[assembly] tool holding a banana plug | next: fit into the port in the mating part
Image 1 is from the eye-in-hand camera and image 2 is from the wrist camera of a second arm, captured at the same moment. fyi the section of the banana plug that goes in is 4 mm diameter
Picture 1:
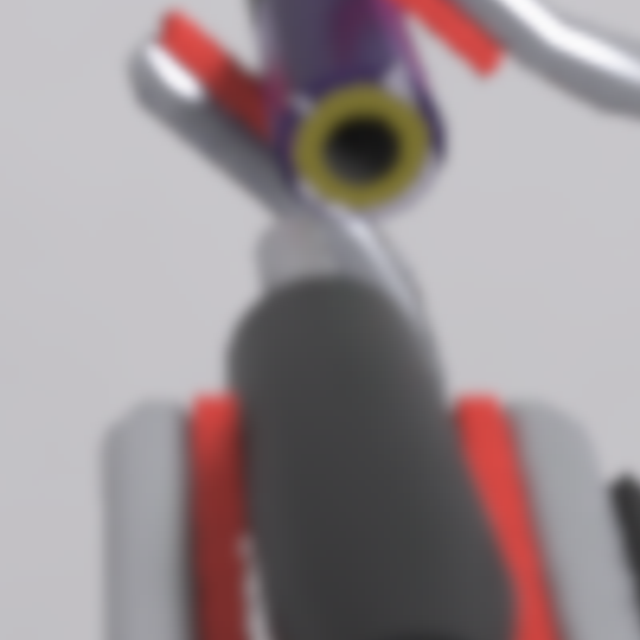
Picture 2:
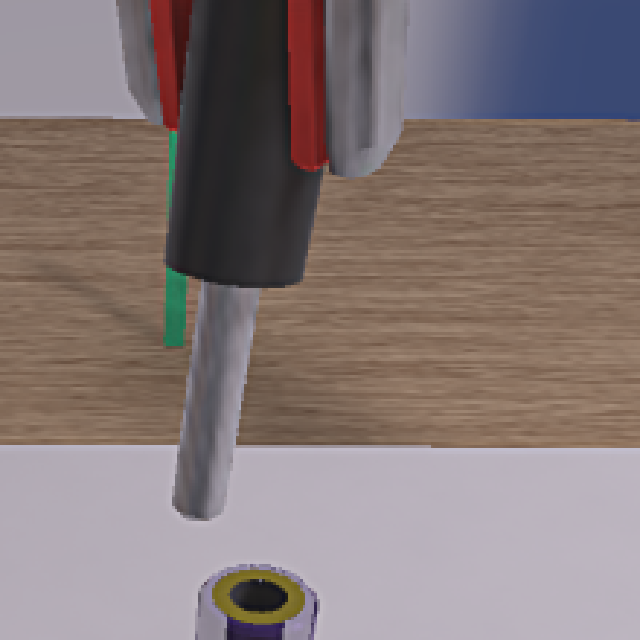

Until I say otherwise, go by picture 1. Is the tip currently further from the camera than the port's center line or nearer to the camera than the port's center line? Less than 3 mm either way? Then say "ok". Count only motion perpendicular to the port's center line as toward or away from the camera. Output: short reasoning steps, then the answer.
Picture 1: tip at [290, 250], port at [362, 149]
Picture 2: tip at [196, 512], port at [258, 596]
Let g be the gap along the axis, d the offset away from picture 1's camera, and s the offset to the right in picture 1
s ≈ -5.0 mm
In picture 1 it looks 4.1 mm out along the axis: 0.39 g + 0.92 d + 0.04 s = 4.1
In picture 2 it looks 5.8 mm out along the axis: 0.82 g - 0.52 d - 0.25 s = 5.8
Solving: g = 6.7 mm, d = 1.8 mm
Answer: ok

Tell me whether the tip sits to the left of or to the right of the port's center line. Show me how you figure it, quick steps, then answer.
Tip at [290, 250], port at [362, 149]
Gap along the axis ≈ 6.8 mm
Pushed straight in, it lands at [281, 199]
Its miss has a component of 90.2 px to the left
Scale that way ≈ 18.18 px/mm
Offset = 90.2 / 18.18 = 5.0 mm
Answer: left

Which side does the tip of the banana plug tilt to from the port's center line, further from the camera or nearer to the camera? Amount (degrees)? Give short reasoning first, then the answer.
Tip at [290, 250]
30 mm back along its center line: [351, 470]
If it were straight, that would be at [347, 548]
The difference has a component of 72.4 px nearer to the camera
At about 20.56 px/mm, that's 72.4 / 20.56 = 3.5 mm
Its back end leans asin(3.5 / 30) = 7° that way, so its tip points further from the camera
Answer: further, 7 deg
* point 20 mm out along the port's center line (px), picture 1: [406, 309]
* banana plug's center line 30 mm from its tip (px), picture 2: [264, 59]
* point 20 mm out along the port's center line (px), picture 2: [283, 352]
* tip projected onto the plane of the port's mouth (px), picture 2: [192, 586]
